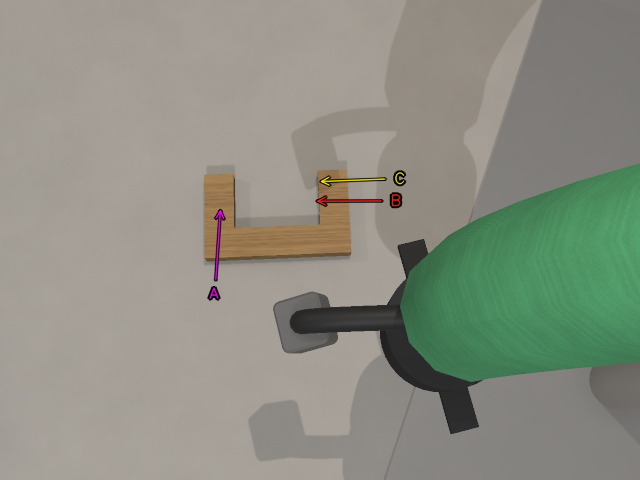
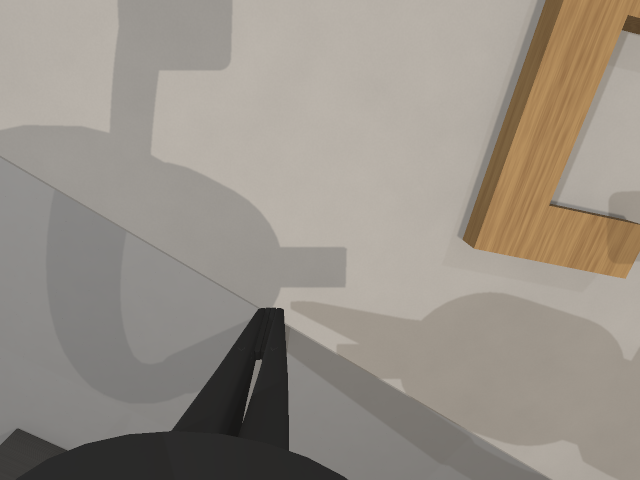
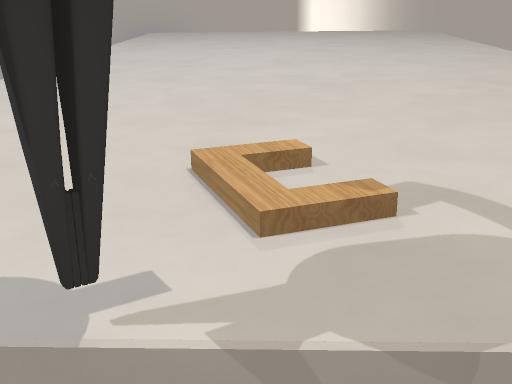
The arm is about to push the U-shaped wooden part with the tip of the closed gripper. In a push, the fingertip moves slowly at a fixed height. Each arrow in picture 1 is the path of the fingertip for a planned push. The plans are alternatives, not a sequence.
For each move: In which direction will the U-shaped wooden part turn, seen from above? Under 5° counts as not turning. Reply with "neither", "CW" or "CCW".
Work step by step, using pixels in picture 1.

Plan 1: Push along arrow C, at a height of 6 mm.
Center of mass: [277, 224]
Path: [385, 179] to [321, 181]
Looking along the push, its line passes 36 mm right of the center of mass.
Pushing on the right turns it counterclockwise.
Answer: CCW

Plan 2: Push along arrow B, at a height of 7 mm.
Center of mass: [277, 224]
Path: [381, 200] to [317, 201]
Looking along the push, its line passes 20 mm right of the center of mass.
Pushing on the right turns it counterclockwise.
Answer: CCW
